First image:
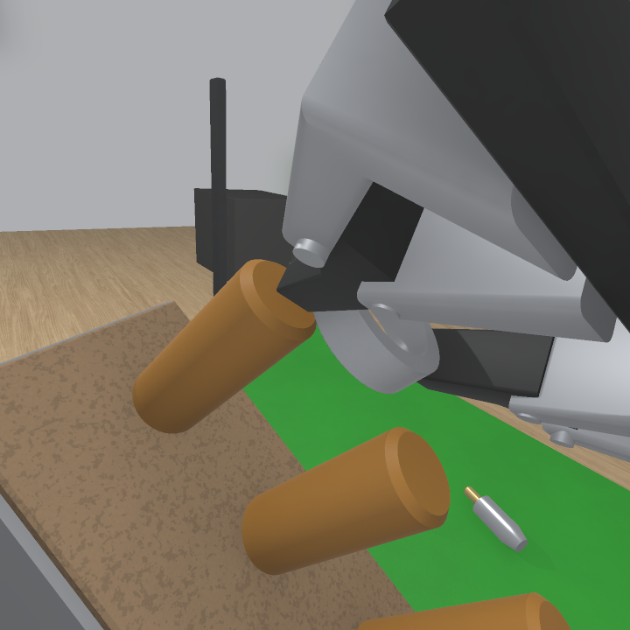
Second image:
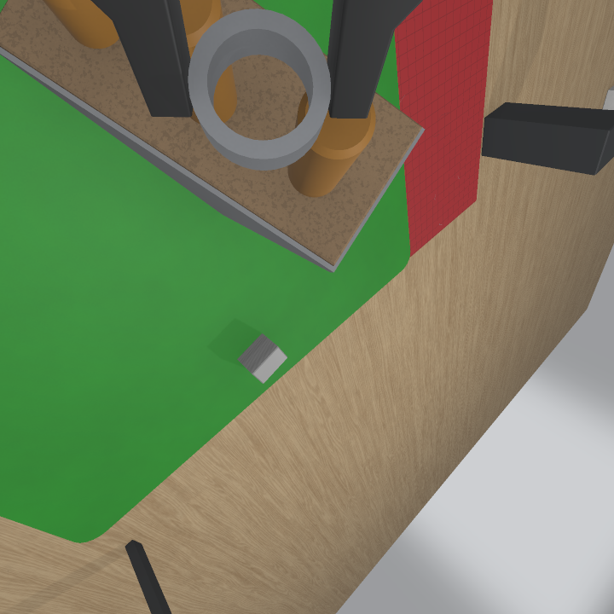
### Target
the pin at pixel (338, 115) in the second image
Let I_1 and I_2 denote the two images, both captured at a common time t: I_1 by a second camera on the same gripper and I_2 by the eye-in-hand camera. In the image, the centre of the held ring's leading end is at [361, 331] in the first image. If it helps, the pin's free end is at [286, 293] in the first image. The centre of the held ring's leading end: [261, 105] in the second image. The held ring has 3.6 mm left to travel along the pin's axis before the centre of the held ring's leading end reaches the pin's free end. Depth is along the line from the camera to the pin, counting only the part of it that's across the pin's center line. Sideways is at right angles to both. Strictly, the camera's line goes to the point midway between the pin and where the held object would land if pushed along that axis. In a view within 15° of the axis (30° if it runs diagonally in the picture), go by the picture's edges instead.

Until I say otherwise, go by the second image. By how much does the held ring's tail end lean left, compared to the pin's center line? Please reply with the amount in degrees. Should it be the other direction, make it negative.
0
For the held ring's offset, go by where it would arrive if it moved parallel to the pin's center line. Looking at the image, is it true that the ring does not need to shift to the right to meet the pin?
No
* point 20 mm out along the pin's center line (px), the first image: [347, 238]
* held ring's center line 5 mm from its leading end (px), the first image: [376, 321]
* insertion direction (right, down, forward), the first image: [-0.67, 0.53, 0.52]
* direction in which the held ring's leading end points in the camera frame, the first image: [-0.67, 0.53, 0.52]
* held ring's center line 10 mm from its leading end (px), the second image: [260, 86]
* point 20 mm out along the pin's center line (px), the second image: [354, 79]
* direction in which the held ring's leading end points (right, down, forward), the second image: [-0.10, -0.10, 0.99]
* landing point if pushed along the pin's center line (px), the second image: [261, 110]
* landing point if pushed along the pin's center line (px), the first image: [350, 339]
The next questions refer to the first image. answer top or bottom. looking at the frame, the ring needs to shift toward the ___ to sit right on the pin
top
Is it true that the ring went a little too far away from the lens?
Yes
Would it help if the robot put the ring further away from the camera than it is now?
No
